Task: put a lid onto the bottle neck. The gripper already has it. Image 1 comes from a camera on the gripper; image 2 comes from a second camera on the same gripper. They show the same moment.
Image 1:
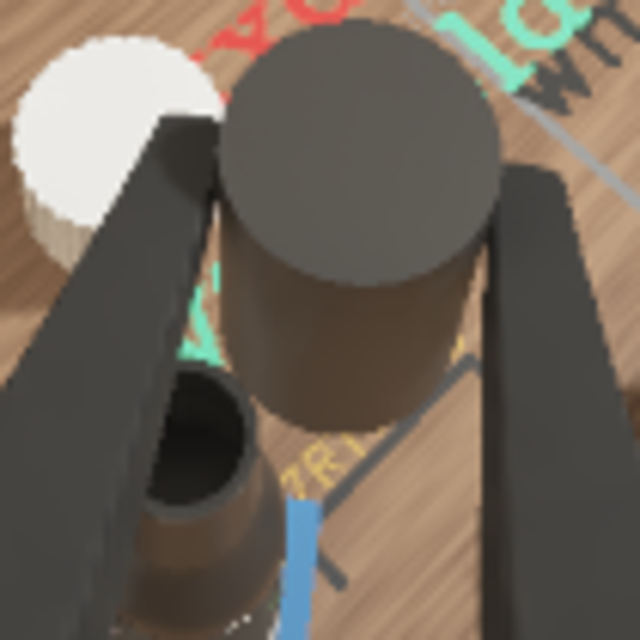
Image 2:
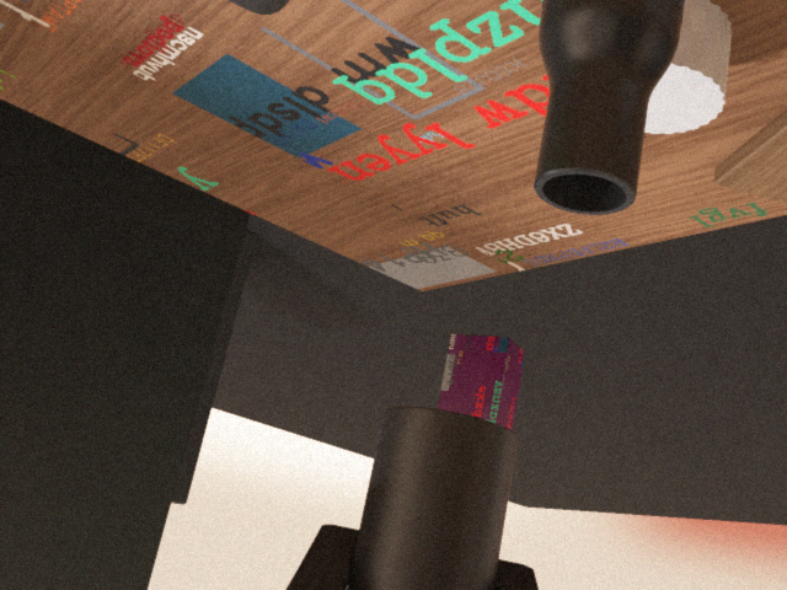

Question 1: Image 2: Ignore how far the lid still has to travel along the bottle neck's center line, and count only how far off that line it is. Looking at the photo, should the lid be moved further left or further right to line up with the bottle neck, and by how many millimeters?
Further right, 14.6 mm

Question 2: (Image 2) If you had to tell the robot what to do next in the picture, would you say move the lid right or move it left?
I'd say move it right.

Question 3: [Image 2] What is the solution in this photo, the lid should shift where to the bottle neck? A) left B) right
B

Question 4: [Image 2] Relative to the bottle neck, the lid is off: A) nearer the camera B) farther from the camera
A

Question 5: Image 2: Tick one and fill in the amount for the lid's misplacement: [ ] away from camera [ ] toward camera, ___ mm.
Toward camera, 2.2 mm
